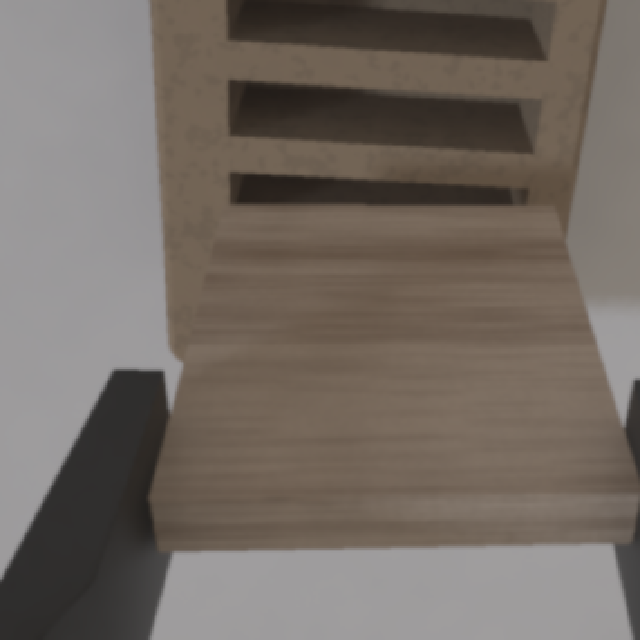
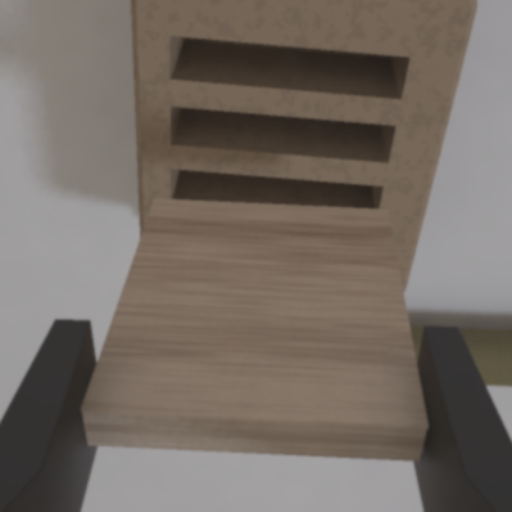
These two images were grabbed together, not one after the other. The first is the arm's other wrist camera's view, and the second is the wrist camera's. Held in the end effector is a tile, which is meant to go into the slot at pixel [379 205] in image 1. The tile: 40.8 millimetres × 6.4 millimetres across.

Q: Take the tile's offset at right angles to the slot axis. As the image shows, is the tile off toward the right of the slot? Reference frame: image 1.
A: Yes

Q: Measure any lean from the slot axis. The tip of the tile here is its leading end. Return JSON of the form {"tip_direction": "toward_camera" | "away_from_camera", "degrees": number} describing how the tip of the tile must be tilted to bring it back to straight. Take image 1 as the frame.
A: {"tip_direction": "away_from_camera", "degrees": 2}

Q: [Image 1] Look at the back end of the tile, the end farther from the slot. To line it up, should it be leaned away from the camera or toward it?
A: Toward it

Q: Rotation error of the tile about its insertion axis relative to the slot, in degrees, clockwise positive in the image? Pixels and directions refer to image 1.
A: -3

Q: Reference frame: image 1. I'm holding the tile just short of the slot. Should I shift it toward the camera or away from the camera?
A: I should shift it away from the camera.

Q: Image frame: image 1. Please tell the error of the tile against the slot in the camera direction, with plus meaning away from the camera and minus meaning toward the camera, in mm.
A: -6.8 mm

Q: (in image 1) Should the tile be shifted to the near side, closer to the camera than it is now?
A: No
